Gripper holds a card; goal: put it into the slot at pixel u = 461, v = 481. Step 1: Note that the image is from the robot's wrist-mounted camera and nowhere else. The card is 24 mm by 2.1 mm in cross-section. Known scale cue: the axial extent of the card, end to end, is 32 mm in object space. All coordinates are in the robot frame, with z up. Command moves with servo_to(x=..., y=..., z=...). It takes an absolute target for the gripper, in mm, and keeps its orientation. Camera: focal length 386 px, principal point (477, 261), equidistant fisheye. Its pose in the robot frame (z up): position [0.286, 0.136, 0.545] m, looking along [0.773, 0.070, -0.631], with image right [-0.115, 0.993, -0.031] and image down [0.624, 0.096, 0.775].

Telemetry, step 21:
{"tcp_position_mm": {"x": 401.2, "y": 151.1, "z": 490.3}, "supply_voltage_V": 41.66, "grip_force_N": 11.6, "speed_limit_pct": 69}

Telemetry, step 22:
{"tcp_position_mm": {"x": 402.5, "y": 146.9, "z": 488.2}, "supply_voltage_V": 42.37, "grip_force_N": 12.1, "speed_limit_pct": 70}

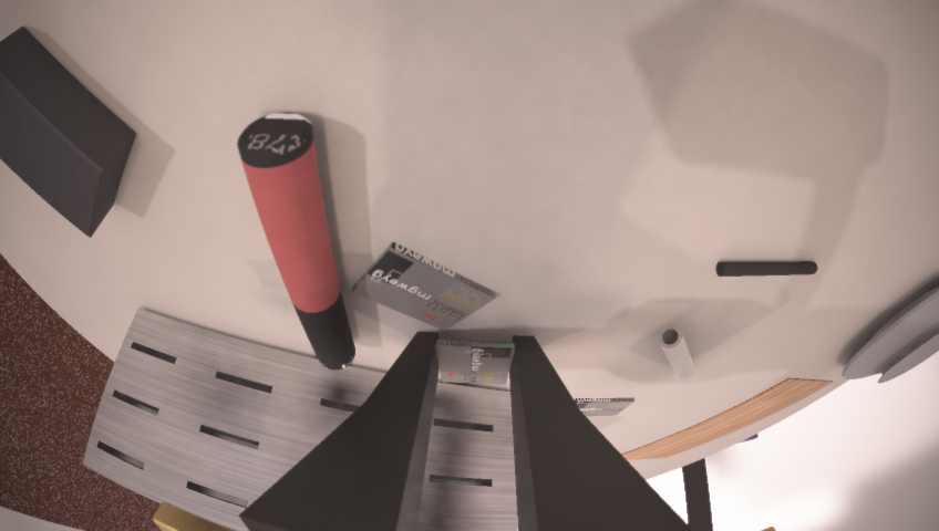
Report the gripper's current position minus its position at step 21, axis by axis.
{"x": 1.3, "y": -4.2, "z": -2.1}
